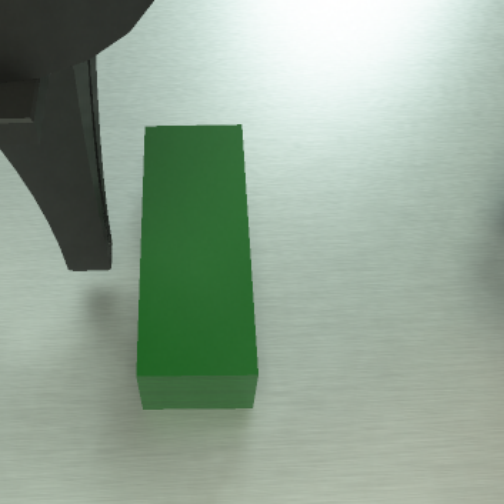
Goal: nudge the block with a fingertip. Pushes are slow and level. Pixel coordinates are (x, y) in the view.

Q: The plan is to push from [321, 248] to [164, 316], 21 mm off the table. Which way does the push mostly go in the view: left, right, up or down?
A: left

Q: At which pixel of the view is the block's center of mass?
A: [195, 258]

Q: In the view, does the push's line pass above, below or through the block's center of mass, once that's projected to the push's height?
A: Below it

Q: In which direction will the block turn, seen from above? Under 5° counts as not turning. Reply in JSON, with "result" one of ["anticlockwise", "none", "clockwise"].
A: {"result": "clockwise"}
